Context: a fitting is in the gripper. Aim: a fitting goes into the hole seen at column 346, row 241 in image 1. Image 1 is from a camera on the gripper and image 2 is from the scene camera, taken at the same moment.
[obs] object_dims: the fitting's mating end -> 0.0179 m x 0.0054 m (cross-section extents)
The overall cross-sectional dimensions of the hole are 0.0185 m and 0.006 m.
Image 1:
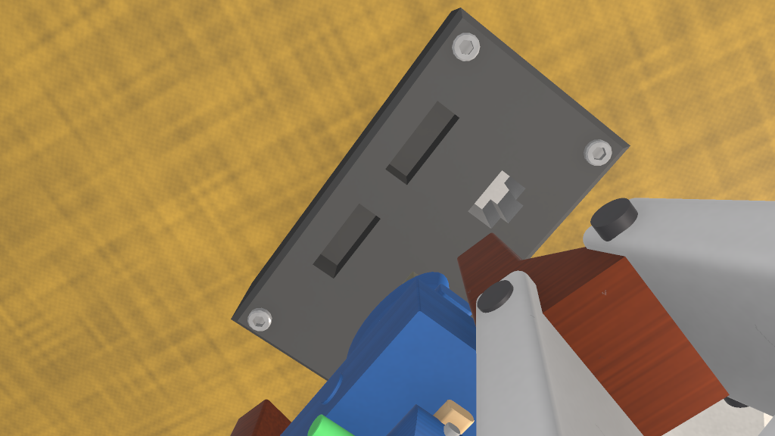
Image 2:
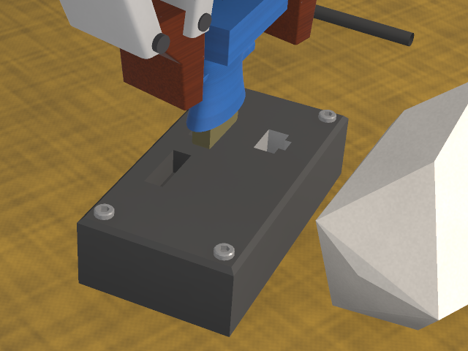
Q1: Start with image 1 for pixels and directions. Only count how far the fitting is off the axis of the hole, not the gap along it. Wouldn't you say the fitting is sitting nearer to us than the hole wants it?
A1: No
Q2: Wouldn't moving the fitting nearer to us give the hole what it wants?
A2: Yes
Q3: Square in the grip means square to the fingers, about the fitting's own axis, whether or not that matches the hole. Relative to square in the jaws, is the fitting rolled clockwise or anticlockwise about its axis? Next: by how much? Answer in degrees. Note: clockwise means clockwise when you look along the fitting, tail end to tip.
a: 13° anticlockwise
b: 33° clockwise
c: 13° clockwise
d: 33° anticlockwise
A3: a
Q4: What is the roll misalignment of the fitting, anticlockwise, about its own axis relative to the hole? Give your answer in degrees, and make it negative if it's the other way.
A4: -1
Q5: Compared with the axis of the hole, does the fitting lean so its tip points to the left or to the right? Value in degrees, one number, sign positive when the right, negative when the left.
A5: 0
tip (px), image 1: (396, 308)
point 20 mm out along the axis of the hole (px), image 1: (337, 277)
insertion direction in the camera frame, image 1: [0.02, -0.31, 0.95]
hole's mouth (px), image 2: (168, 168)
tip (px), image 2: (215, 132)
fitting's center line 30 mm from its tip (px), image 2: (220, 37)
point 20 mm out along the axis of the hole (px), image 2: (169, 110)
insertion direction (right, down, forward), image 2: [-0.06, 0.82, 0.57]
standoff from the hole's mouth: 17 mm
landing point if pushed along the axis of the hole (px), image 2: (212, 181)
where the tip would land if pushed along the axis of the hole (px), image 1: (396, 275)
